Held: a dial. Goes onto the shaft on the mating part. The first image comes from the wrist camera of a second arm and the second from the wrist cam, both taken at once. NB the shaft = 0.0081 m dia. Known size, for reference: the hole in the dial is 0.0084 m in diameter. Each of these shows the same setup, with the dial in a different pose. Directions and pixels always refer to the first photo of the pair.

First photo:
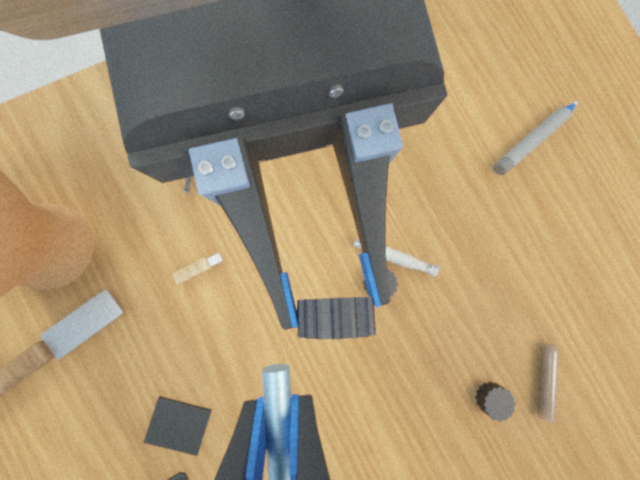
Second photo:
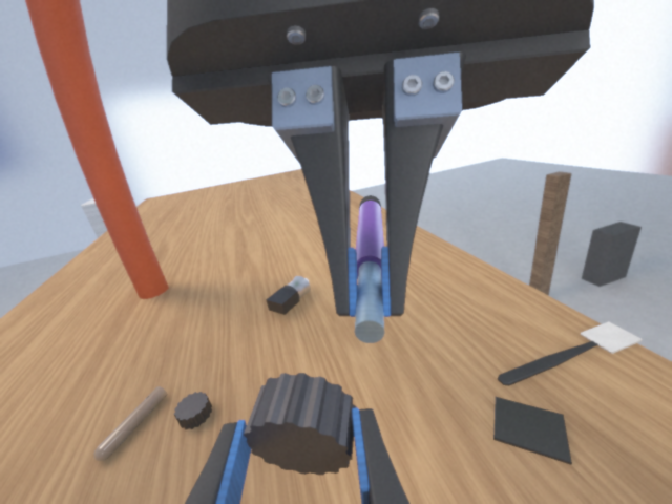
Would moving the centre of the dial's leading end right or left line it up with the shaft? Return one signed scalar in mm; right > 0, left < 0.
-21.2

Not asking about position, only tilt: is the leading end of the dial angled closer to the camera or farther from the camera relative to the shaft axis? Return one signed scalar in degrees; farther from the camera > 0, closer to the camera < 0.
-7

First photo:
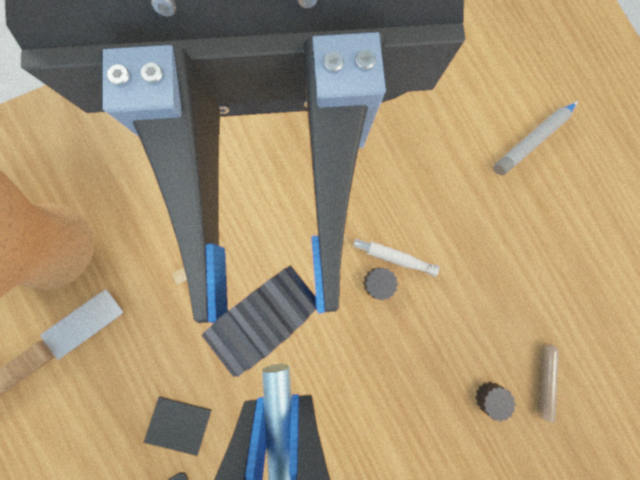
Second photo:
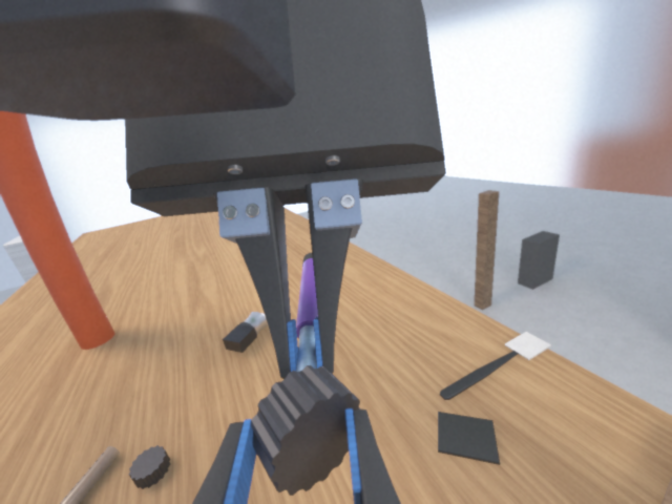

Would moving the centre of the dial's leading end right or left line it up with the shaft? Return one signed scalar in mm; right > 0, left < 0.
-1.4

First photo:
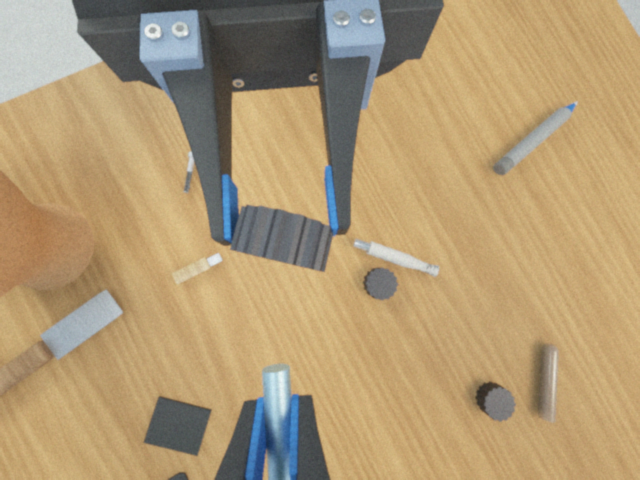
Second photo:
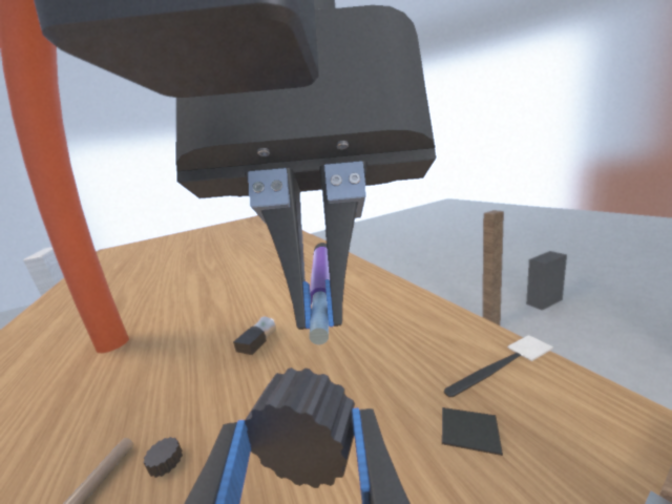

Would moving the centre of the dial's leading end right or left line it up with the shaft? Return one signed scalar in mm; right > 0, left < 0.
-2.7

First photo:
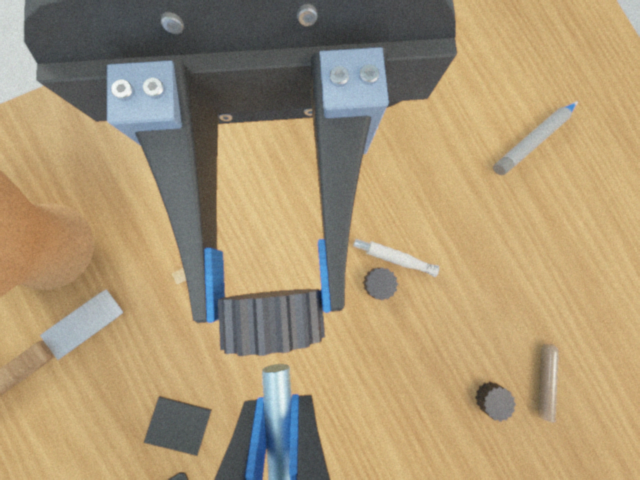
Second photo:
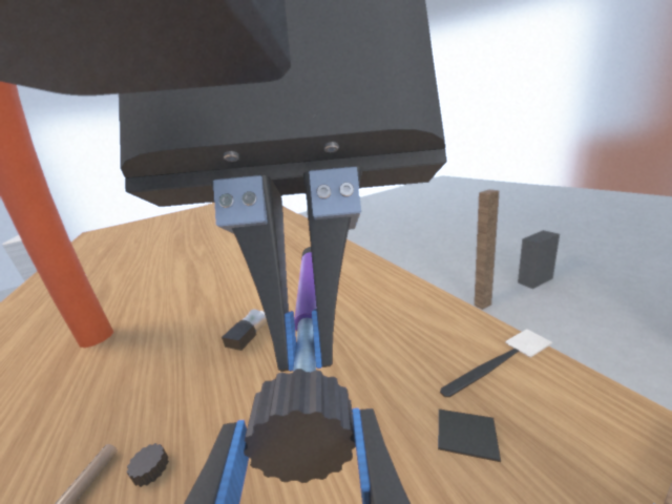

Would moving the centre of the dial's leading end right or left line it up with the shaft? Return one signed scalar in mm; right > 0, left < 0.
0.0

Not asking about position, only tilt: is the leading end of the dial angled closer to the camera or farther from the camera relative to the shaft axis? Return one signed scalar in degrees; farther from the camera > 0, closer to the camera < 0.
0

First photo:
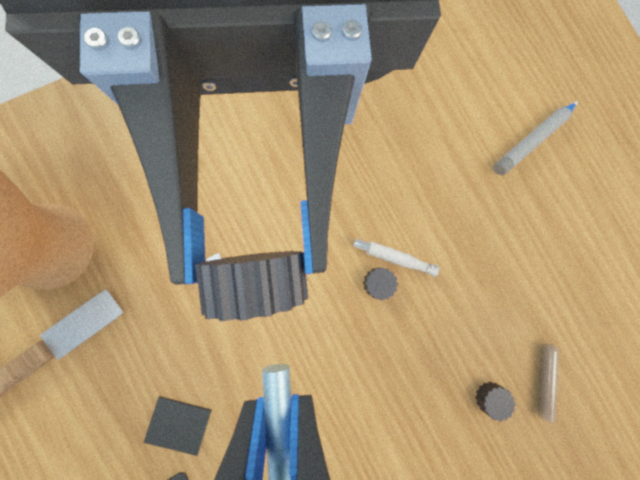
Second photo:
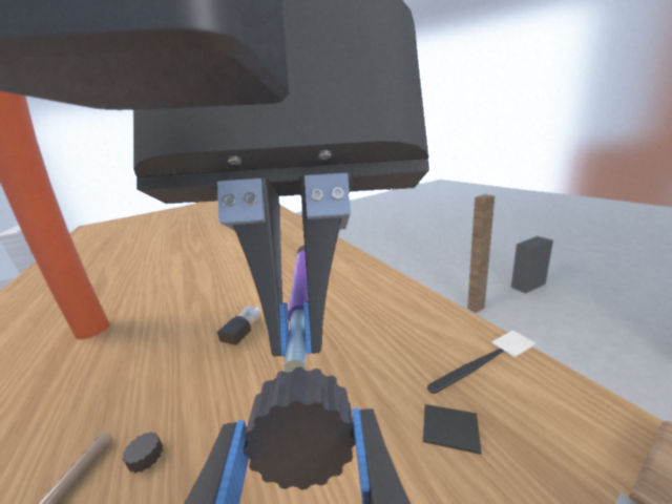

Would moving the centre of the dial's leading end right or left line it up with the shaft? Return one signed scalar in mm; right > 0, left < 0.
4.4

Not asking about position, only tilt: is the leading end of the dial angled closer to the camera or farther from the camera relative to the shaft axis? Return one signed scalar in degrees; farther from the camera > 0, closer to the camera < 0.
8

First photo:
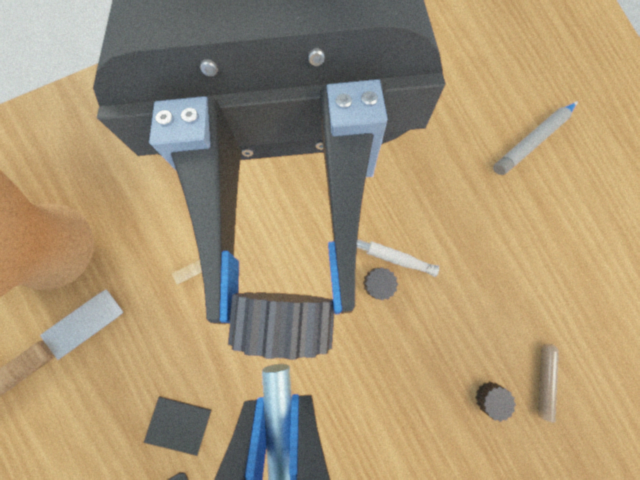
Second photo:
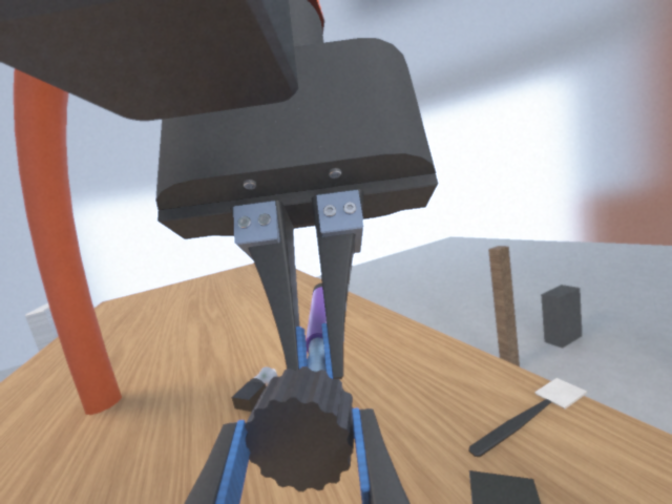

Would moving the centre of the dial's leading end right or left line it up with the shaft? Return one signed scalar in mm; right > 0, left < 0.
-2.0
